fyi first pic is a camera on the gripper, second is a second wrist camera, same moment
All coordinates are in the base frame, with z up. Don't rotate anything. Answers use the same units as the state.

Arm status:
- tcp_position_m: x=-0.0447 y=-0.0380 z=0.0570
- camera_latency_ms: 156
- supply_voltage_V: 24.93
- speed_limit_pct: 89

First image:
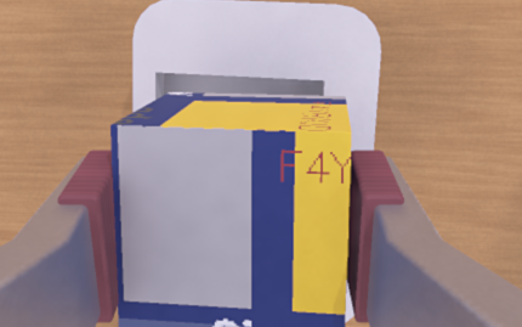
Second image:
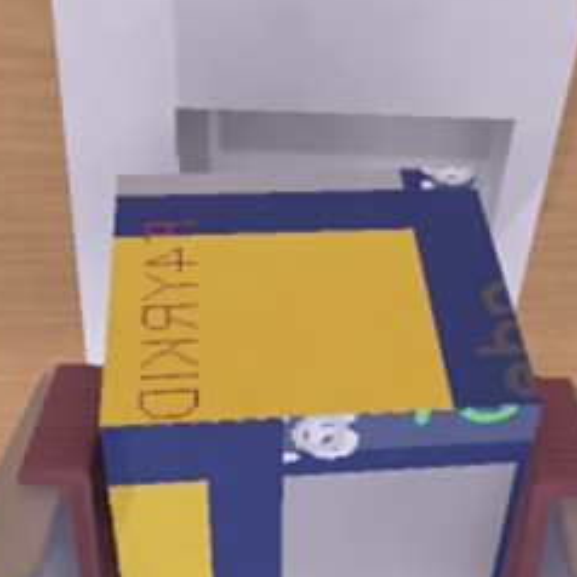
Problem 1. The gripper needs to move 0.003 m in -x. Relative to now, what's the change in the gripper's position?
x=-0.0030 y=0.0000 z=0.0000

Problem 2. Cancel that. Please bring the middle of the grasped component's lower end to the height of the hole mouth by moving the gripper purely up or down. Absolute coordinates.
x=-0.0447 y=-0.0380 z=0.0445

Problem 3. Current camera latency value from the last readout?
156 ms
